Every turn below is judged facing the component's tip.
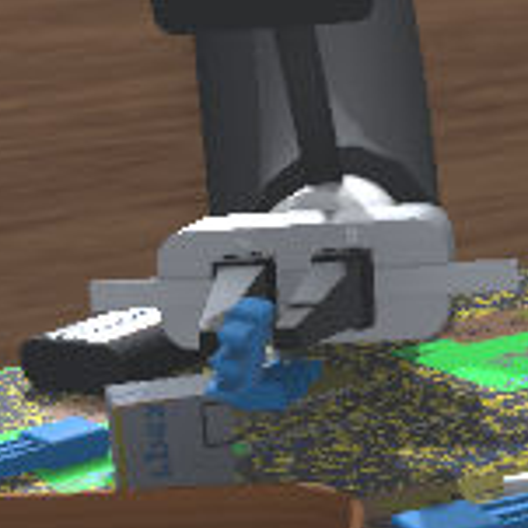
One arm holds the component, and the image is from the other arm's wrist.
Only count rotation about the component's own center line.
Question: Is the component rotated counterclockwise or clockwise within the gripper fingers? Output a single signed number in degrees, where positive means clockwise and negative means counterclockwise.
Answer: 15
